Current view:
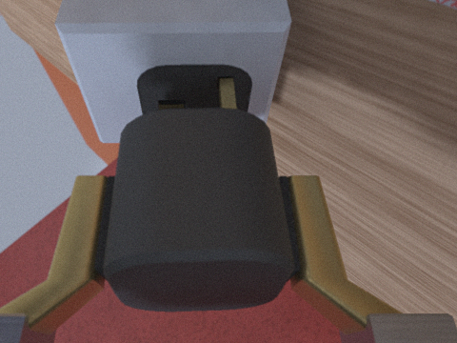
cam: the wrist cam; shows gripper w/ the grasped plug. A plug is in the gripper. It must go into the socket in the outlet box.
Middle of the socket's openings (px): (194, 104)
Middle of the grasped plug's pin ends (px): (194, 106)
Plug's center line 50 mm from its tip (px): (198, 277)
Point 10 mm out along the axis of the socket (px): (195, 130)
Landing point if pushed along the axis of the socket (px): (194, 100)
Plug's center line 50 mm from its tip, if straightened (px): (195, 280)
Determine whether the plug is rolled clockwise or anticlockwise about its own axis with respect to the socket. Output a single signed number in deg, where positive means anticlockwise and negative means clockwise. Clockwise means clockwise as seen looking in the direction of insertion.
0
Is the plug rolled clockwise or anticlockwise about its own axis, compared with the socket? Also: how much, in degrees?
0°
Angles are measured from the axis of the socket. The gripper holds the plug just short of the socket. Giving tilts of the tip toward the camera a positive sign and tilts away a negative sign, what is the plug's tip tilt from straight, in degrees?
-3°
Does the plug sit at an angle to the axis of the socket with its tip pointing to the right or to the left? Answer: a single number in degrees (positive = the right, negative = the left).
-1
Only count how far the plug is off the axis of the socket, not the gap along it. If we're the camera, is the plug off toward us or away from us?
toward us
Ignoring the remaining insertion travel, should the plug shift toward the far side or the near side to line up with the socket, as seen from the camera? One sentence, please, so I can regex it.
It should shift toward the far side.
